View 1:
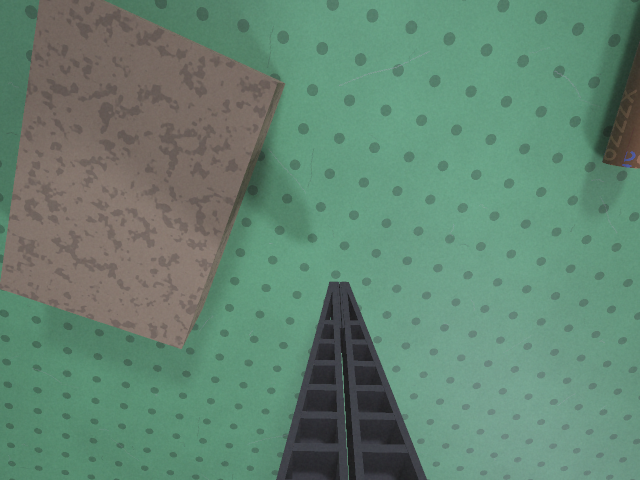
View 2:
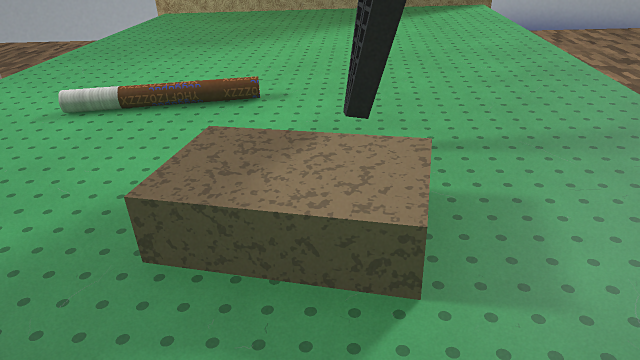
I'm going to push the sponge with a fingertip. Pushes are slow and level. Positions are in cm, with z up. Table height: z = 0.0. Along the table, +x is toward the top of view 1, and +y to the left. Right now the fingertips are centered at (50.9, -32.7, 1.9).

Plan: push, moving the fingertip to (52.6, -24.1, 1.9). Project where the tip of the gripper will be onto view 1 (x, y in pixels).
(106, 255)

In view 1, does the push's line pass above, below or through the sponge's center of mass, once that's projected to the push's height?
Below it

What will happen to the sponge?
It slides, and turns clockwise by about 35° (seen from above).

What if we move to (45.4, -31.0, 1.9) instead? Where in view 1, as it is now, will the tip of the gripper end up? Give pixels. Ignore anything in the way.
(297, 402)
